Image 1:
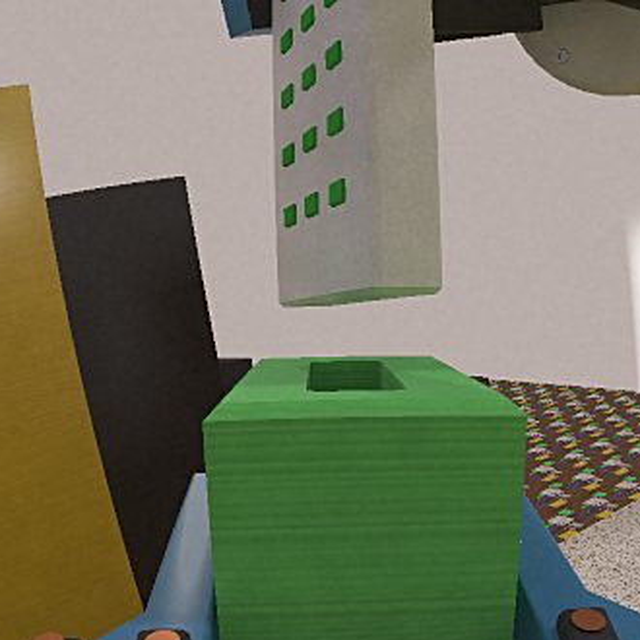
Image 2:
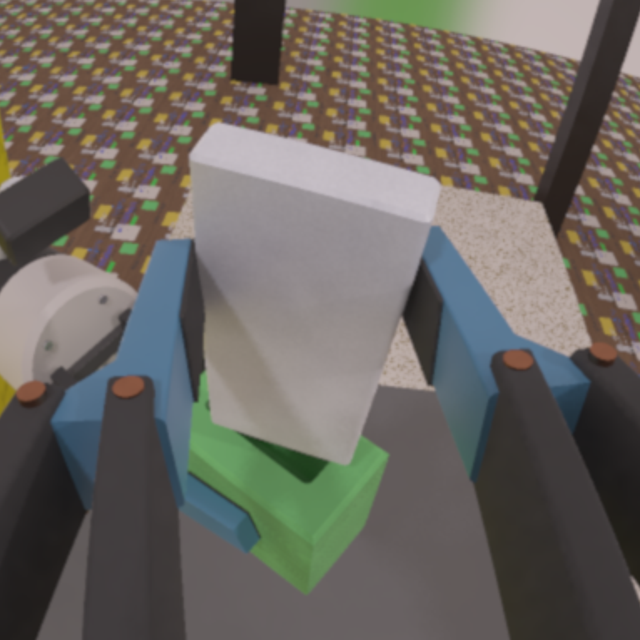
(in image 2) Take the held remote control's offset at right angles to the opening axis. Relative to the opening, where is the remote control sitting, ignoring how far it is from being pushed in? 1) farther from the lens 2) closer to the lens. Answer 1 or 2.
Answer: 2
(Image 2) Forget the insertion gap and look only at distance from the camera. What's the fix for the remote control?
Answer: Move it away from the camera.
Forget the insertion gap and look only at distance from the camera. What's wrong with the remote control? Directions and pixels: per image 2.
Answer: Too close to the camera.
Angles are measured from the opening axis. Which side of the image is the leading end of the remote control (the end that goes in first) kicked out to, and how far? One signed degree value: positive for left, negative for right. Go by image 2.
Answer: 3.0°
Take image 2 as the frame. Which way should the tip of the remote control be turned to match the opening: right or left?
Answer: Right
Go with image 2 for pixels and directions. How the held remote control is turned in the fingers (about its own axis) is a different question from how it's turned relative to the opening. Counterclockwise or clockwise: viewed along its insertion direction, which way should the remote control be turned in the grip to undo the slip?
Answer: It should be turned counterclockwise in the grip.
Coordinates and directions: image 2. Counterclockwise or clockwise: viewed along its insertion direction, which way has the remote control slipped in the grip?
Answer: It has slipped clockwise in the grip.
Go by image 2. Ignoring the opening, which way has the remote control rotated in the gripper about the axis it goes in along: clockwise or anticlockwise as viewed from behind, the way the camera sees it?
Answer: clockwise
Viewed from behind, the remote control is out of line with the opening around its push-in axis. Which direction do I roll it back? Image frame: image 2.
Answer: Clockwise
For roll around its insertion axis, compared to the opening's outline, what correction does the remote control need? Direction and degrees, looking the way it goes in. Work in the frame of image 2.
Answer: Clockwise 21.6°
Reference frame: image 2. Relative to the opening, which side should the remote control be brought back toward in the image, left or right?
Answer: Left
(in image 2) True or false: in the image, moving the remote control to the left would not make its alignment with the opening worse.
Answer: True
